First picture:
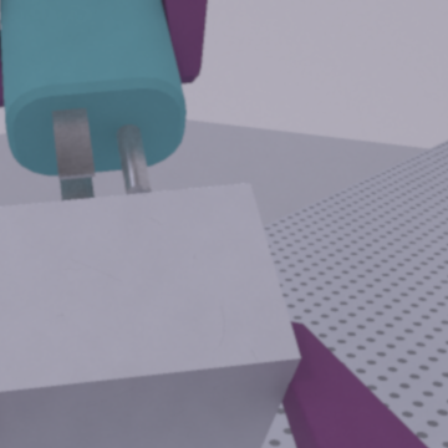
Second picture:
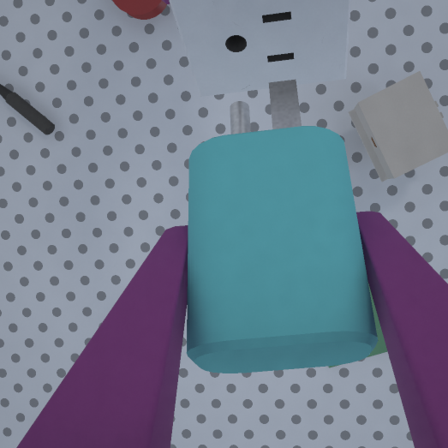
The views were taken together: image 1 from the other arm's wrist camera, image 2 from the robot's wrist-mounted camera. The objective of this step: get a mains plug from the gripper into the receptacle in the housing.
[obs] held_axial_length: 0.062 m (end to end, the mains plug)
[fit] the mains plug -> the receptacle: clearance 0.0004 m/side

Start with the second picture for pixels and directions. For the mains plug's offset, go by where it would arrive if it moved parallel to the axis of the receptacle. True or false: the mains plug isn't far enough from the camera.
False
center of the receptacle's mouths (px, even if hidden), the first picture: (117, 268)
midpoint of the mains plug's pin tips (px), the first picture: (107, 198)
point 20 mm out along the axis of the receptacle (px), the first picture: (103, 178)
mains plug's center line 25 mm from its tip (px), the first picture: (93, 104)
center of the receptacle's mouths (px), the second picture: (258, 40)
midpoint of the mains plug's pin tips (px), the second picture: (263, 103)
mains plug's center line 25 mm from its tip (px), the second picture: (270, 190)
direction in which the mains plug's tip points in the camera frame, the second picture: [-0.06, -0.89, 0.46]
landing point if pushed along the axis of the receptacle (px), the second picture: (259, 50)
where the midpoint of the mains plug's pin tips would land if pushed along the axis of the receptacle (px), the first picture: (119, 279)
